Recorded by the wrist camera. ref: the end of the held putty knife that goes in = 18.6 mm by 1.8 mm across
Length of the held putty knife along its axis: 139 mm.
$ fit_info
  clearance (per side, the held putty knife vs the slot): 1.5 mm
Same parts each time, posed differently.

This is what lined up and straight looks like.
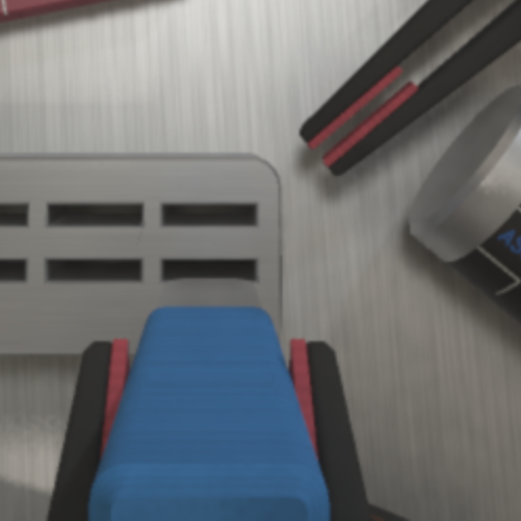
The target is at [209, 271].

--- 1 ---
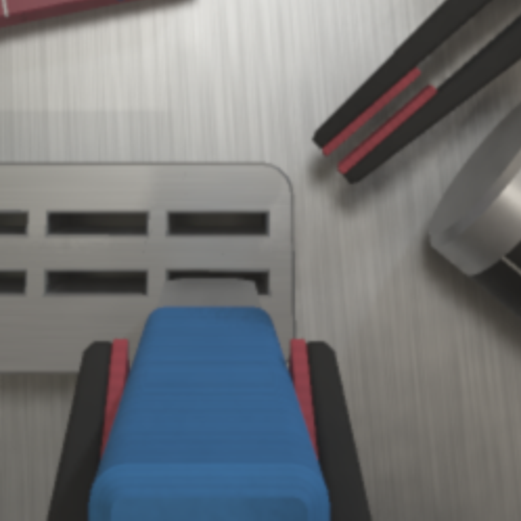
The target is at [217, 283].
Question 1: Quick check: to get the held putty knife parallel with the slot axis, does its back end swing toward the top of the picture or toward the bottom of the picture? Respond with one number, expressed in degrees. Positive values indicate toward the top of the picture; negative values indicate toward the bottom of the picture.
+2.1
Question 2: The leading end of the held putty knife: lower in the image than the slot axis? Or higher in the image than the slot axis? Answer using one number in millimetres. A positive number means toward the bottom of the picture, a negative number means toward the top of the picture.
-0.8
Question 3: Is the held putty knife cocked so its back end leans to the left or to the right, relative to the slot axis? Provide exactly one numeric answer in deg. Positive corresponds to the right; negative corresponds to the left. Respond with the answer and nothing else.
+0.9
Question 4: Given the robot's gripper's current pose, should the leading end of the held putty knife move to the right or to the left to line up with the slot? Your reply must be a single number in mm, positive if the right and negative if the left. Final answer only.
+1.8
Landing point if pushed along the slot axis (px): [209, 279]

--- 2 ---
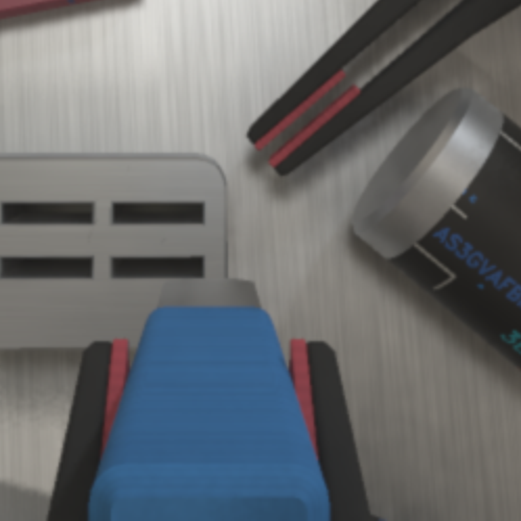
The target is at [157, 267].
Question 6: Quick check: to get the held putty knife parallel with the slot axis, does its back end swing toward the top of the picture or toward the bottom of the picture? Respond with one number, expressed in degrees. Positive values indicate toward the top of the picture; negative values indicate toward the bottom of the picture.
0.0
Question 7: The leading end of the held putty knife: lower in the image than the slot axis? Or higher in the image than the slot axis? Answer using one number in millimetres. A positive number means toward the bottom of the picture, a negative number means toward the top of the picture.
-0.5
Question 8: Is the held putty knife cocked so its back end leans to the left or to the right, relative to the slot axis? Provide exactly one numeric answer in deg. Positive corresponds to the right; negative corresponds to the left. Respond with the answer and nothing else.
-0.8
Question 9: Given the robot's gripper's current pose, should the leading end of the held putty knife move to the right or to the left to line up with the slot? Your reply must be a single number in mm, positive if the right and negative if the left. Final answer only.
-12.0
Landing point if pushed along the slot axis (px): [207, 265]

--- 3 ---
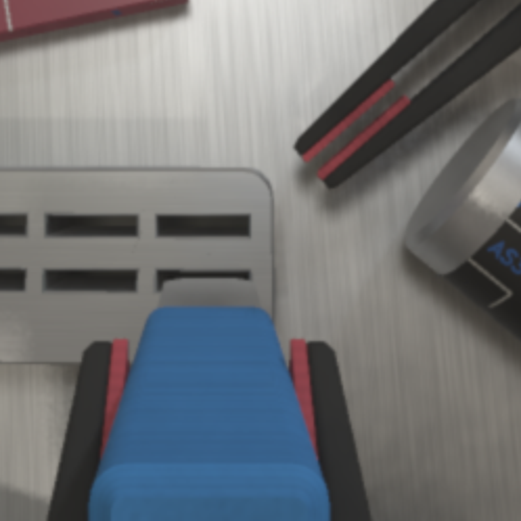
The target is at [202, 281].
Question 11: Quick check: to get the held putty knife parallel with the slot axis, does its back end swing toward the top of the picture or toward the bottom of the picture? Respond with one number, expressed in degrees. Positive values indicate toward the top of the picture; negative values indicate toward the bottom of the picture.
+1.6
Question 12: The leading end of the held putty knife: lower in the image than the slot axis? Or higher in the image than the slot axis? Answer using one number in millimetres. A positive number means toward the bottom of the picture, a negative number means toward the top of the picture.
-2.5
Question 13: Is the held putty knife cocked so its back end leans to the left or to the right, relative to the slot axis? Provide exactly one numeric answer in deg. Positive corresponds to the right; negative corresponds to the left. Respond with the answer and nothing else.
+3.0
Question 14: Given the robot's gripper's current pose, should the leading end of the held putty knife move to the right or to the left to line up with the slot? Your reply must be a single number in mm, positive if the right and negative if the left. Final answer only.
-2.5
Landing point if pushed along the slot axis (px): [213, 270]

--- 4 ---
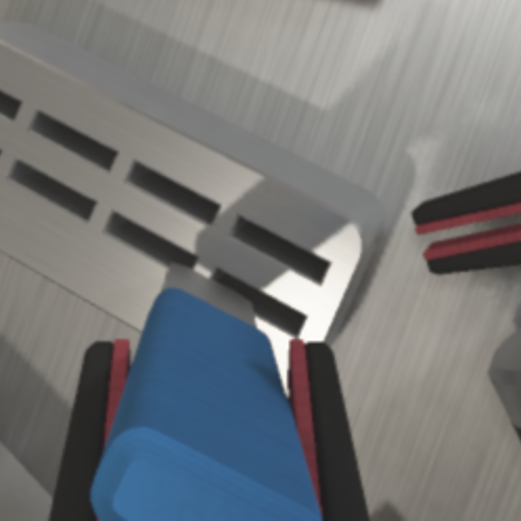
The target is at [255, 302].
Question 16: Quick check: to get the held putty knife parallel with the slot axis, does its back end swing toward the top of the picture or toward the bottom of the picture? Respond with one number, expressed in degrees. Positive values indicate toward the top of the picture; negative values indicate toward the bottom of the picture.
-4.8
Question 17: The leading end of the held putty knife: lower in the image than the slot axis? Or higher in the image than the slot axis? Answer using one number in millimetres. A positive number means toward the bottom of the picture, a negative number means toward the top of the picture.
-4.5
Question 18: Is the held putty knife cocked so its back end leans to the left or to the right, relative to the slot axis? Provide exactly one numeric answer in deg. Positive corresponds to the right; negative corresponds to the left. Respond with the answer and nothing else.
+16.5
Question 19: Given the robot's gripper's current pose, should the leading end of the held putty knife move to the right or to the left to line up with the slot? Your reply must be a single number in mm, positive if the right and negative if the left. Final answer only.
+9.6
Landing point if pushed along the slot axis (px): [212, 277]

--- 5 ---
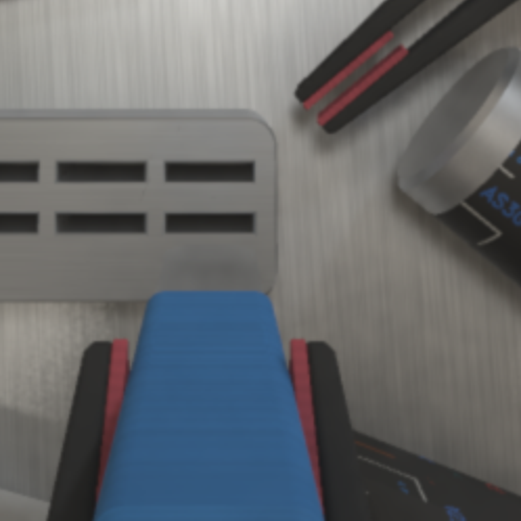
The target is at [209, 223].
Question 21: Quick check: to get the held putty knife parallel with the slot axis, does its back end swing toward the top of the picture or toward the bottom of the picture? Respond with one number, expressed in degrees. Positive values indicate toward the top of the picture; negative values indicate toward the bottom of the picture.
+0.1
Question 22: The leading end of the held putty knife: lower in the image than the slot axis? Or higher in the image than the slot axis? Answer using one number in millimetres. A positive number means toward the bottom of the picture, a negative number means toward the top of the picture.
+0.1
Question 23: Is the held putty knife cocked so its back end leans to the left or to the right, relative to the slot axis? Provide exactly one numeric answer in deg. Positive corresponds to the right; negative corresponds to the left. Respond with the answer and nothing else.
-0.1
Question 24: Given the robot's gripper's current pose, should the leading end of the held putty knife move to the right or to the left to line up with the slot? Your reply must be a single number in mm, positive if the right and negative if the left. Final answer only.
-0.1
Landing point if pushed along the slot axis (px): [209, 224]

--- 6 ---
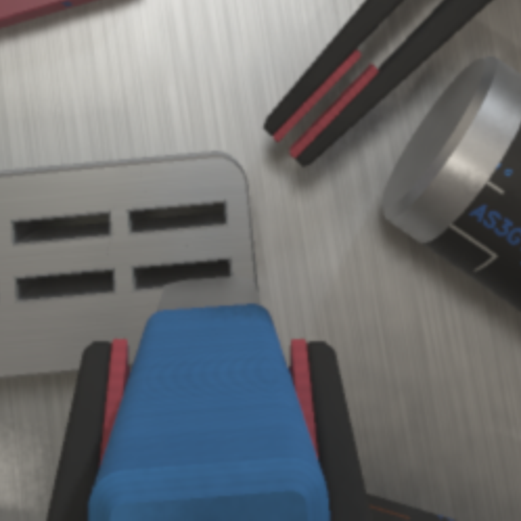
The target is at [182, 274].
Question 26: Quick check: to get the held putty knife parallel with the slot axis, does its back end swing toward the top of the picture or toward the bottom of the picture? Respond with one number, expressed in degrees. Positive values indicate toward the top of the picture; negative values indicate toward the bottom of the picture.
0.0
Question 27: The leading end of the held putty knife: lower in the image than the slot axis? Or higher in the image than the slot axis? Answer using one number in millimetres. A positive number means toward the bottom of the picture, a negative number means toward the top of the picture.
-0.3
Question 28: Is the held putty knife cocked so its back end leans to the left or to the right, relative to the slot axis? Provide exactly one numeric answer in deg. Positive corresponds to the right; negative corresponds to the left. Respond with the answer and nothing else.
0.0
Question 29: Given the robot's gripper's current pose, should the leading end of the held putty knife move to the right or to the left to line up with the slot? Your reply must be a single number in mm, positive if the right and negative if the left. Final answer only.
-6.0
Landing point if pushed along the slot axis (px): [209, 273]

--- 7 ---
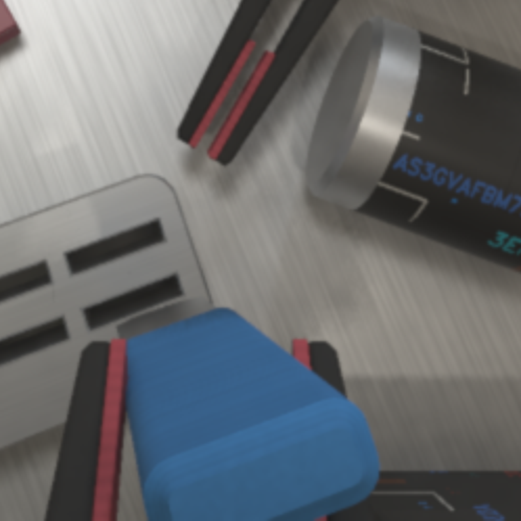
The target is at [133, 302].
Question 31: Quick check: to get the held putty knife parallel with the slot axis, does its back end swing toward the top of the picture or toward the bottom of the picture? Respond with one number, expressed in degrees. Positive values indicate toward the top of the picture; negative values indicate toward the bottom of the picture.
-0.4
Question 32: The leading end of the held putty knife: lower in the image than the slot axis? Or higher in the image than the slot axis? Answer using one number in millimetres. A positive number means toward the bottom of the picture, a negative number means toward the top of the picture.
+0.9
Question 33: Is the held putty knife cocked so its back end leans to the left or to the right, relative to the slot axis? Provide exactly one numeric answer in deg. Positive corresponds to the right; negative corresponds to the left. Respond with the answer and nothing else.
+0.3
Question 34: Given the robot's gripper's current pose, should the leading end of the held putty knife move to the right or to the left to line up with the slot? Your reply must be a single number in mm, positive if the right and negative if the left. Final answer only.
-5.0
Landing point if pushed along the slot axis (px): [156, 306]
